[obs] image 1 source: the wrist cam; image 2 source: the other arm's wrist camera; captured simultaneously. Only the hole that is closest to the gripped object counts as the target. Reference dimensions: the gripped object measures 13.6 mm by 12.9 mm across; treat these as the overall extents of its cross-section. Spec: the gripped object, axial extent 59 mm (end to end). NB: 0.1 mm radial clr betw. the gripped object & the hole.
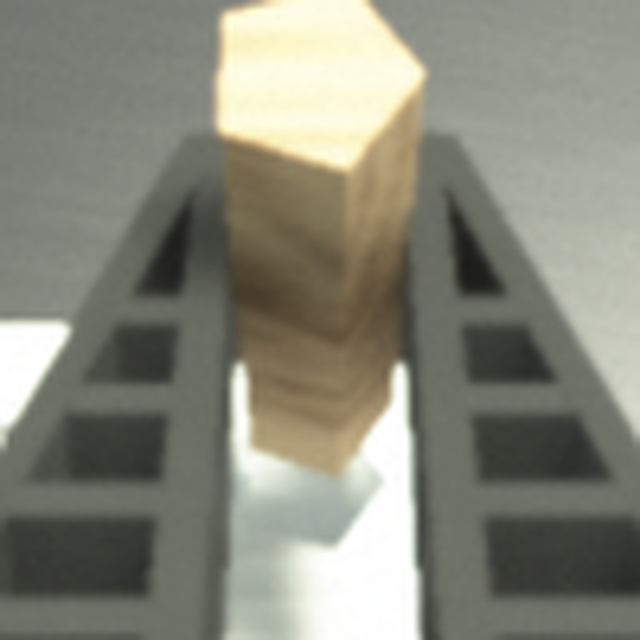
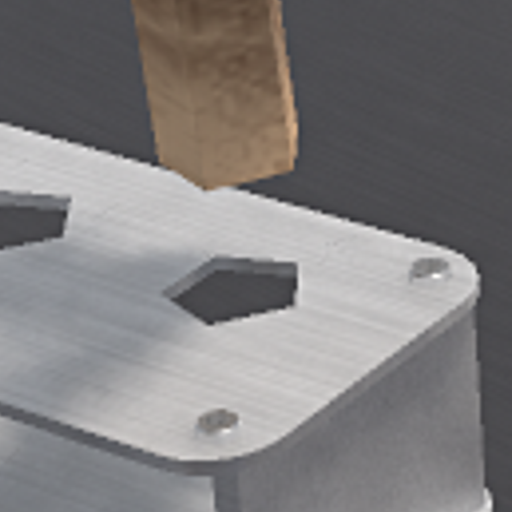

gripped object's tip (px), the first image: (314, 405)
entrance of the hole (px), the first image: (311, 482)
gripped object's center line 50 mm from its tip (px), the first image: (312, 141)
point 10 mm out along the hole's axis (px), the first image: (313, 439)
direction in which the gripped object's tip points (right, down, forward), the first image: [0.00, 0.47, 0.88]
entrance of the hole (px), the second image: (235, 288)
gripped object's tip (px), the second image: (234, 154)
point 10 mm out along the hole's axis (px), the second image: (226, 195)
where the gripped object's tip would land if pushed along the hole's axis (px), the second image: (246, 281)
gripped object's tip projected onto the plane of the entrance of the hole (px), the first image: (311, 465)
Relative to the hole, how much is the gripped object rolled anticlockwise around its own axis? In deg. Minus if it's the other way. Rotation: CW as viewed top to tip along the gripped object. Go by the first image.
-1
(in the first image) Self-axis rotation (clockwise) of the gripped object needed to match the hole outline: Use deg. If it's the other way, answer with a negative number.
-1
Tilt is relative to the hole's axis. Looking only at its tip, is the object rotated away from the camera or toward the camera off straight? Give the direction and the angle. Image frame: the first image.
Away from the camera, 3°
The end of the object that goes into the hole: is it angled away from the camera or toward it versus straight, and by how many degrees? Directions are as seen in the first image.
Away from the camera, 3°
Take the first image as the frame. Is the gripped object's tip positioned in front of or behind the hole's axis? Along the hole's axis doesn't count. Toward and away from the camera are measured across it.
behind
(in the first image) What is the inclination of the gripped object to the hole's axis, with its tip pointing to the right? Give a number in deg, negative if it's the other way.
1
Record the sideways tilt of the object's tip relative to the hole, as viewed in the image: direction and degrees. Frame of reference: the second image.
Right, 3°
